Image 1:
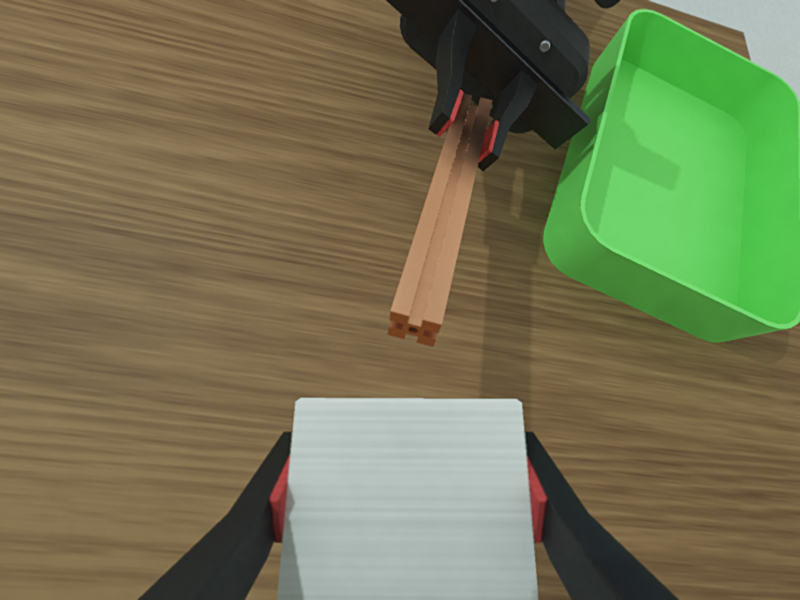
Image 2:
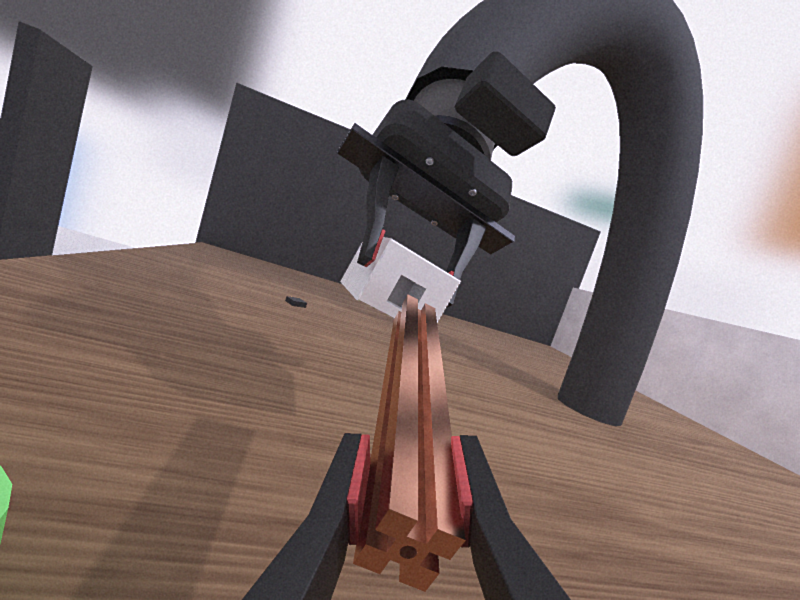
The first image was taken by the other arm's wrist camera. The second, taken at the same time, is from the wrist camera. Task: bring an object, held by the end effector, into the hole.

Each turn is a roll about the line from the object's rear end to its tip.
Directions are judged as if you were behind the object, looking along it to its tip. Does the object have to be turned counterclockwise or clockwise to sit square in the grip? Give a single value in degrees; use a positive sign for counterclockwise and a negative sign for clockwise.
+27
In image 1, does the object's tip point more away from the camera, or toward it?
Toward
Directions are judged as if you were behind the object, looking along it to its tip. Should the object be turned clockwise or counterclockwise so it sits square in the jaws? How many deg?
27 deg counterclockwise
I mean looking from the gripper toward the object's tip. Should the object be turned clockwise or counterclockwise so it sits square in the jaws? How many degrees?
27 deg counterclockwise
